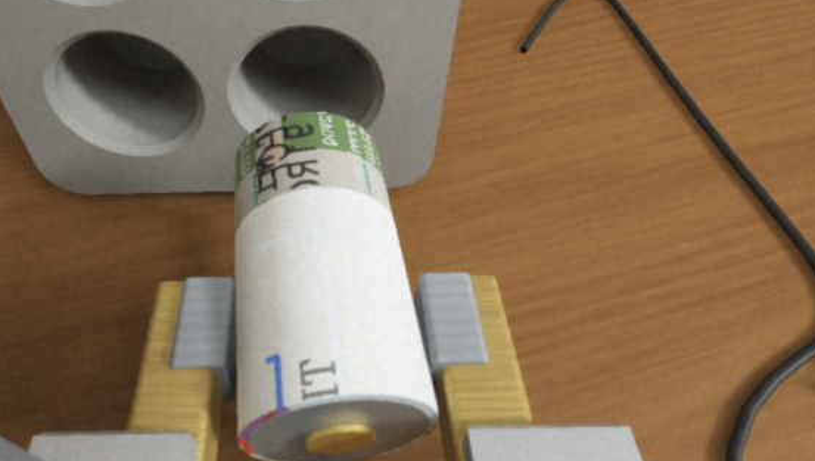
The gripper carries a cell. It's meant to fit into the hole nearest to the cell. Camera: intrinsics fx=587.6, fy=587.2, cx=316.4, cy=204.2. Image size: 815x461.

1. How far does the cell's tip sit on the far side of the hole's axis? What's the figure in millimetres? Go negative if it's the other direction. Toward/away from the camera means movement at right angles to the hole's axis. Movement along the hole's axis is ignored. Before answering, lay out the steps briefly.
Leading end at (306,165), hole at (306,95)
Gap along the axis ≈ 22.5 mm
Pushed straight in, it lands at (306,103)
Its miss has a component of 8.1 px away from the camera
Scale that way ≈ 3.16 px/mm
Offset = 8.1 / 3.16 = 2.6 mm
Answer: 2.6
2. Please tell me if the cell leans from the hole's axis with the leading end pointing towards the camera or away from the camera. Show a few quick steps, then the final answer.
Leading end at (306,165)
50 mm back along its center line: (331,371)
If it were straight, that would be at (304,368)
The difference has a component of 4.9 px away from the camera
At about 2.62 px/mm, that's 4.9 / 2.62 = 1.9 mm
Its back end leans asin(1.9 / 50) = 2° that way, so its leading end points towards the camera
Answer: Towards
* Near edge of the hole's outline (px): (306,33)
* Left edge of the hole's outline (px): (235,94)
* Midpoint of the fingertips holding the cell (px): (326,296)
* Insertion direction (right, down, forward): [-0.01, -0.75, 0.67]
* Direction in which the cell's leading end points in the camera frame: [-0.10, -0.77, 0.63]
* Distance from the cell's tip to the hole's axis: 2.6 mm
